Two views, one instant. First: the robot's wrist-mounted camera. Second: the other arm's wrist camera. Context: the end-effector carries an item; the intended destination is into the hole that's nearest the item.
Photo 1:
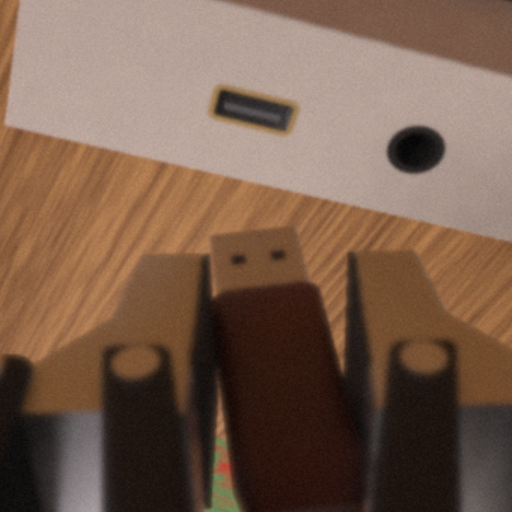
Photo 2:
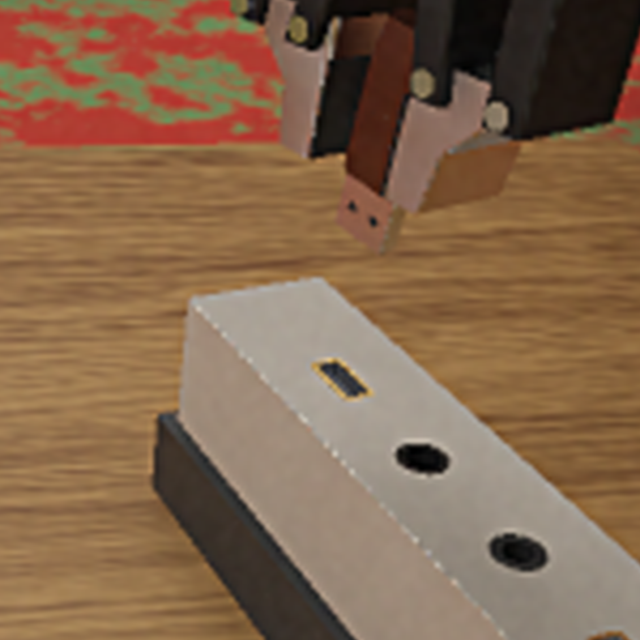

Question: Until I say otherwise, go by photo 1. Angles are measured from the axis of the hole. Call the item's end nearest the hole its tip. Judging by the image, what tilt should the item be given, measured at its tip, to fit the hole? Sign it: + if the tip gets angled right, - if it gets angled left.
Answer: 10°
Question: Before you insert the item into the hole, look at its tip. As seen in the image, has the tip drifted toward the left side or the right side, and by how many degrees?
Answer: The left side, 10 degrees
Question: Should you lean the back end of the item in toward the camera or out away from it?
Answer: toward
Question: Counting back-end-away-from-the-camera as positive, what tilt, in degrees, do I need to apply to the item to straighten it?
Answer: -2 degrees
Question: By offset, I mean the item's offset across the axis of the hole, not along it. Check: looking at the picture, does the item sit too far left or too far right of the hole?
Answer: Too far right
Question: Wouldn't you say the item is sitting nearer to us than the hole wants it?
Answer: No
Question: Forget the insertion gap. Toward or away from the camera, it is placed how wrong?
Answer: Too far away from the camera
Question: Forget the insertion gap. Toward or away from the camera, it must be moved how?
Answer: Toward the camera
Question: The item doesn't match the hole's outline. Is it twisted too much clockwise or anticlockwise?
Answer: anticlockwise
